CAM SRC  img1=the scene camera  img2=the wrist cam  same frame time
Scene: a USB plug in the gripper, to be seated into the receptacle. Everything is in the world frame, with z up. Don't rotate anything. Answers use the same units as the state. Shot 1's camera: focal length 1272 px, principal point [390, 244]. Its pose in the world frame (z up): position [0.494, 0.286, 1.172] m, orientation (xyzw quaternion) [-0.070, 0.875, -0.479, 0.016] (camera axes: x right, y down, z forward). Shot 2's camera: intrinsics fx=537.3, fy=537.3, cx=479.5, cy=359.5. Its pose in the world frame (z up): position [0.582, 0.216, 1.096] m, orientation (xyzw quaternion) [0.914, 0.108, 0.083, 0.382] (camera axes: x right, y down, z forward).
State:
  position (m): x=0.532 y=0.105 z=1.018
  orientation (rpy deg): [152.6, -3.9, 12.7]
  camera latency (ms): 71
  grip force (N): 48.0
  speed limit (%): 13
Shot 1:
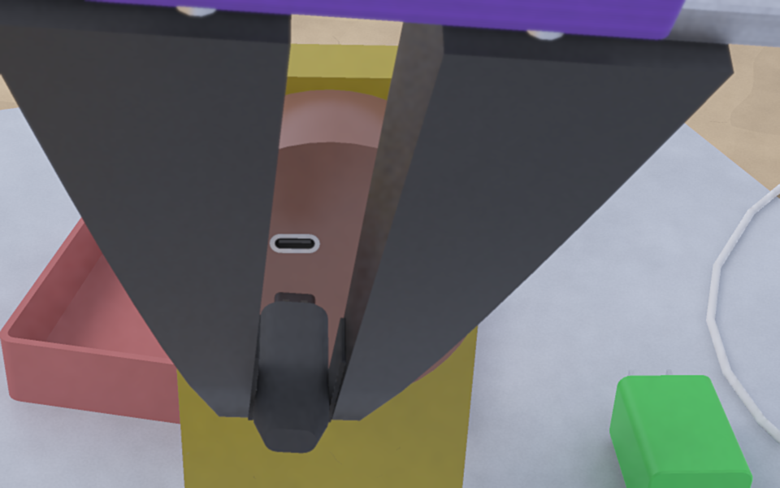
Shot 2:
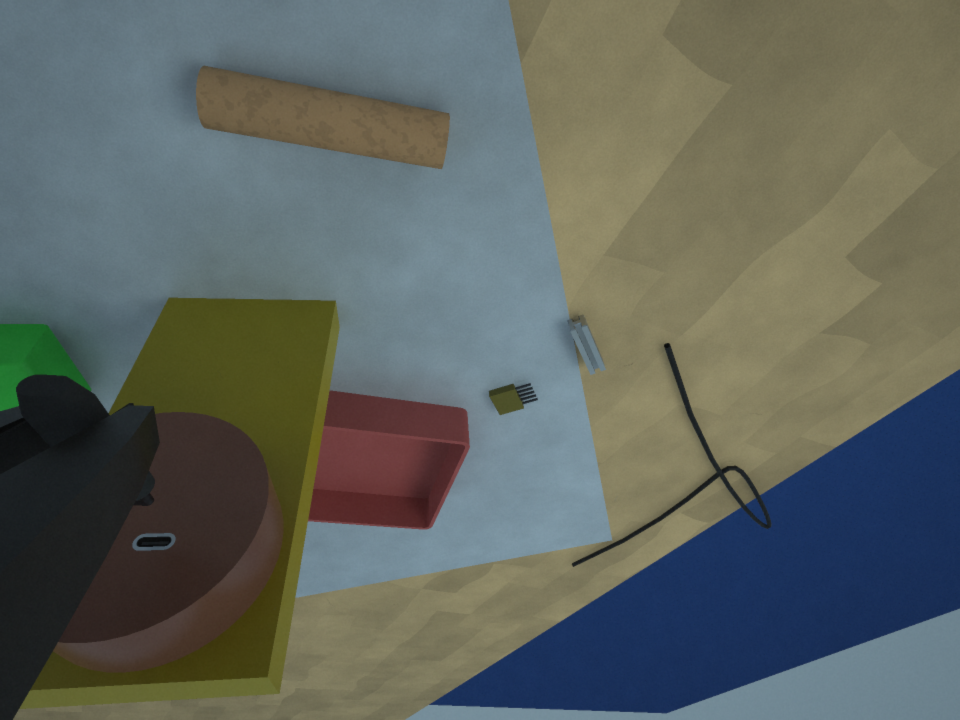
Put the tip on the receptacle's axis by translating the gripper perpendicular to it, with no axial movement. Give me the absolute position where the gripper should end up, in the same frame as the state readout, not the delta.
x=0.532 y=0.105 z=1.021
